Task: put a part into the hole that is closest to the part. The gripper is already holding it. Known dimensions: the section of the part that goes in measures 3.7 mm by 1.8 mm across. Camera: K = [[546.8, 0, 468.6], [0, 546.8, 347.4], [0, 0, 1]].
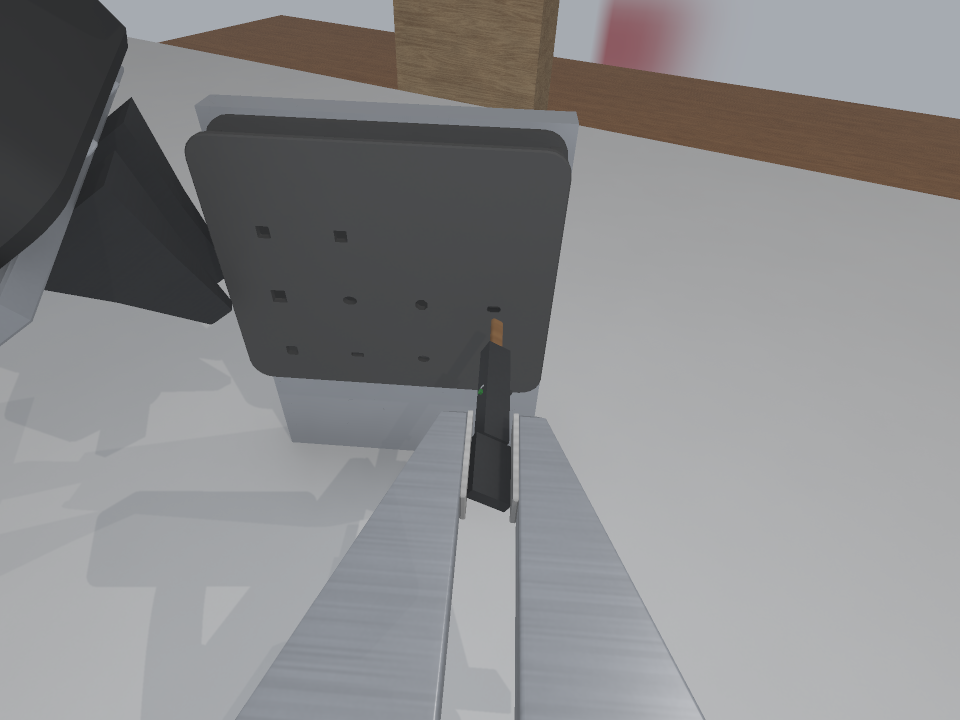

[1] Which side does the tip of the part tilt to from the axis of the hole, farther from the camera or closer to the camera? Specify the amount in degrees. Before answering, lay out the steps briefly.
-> Tip at [497, 322]
50 mm back along its center line: [490, 466]
If it were straight, that would be at [490, 466]
The difference has a component of 0.0 px closer to the camera
At about 2.88 px/mm, that's 0.0 / 2.88 = 0.0 mm
Its back end leans asin(0.0 / 50) = 0° that way
Answer: 0 degrees
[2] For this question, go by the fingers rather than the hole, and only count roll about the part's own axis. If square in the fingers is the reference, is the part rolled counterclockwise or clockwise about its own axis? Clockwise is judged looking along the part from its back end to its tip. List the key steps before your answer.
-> Across its tip, its midline runs from [491, 319] to [502, 325]
Square in the fingers, that would run from [490, 321] to [503, 322]
So it's rolled about 29° clockwise
Answer: clockwise
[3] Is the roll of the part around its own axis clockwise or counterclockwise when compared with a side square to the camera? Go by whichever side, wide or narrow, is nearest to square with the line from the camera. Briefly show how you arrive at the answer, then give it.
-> Across its tip, its midline runs from [491, 319] to [502, 325]
Square to the camera, that would run from [490, 322] to [503, 322]
So it's rolled about 30° clockwise
Answer: clockwise
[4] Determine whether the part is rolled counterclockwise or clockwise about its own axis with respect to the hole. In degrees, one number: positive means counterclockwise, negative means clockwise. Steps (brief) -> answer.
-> Across its tip, its midline runs from [491, 319] to [502, 325]
Matched to the hole, that would run from [490, 321] to [503, 322]
So it's rolled about 29° clockwise
Answer: -29
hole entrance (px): [493, 309]
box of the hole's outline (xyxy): [487, 306, 500, 312]
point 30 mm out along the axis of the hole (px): [489, 381]
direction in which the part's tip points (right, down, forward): [0.07, -0.65, 0.76]
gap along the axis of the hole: 6.1 mm
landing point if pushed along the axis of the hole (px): [497, 309]
